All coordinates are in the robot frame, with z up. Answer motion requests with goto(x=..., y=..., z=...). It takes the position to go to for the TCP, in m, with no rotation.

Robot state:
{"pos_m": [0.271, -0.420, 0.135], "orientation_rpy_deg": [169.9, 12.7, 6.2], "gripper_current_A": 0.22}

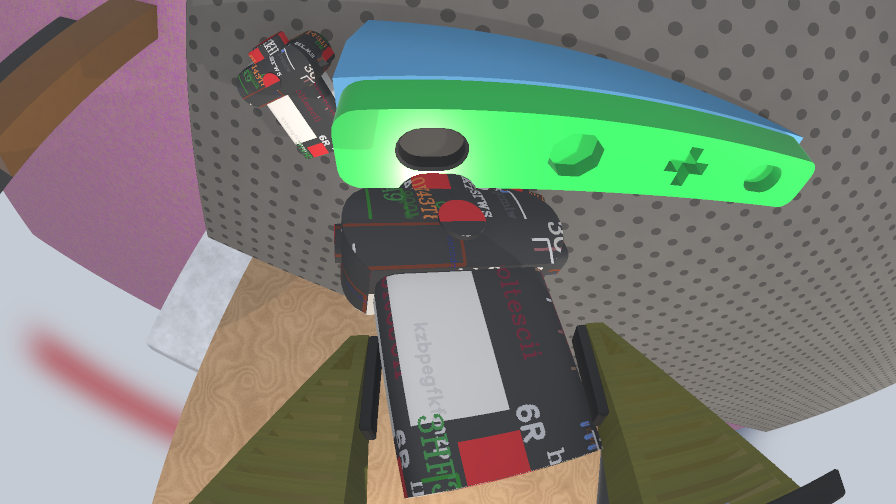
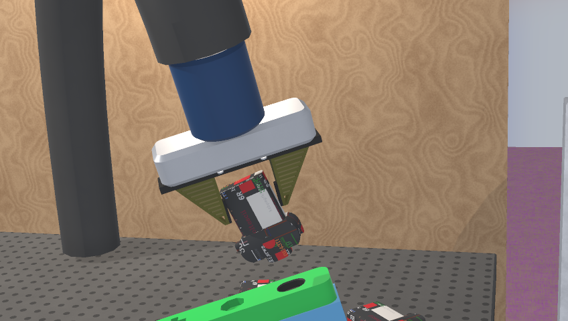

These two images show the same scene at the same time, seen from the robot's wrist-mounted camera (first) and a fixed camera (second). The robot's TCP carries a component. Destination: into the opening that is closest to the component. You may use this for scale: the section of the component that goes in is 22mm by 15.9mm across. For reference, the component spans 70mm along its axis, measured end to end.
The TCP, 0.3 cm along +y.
goto(x=0.271, y=-0.417, z=0.135)
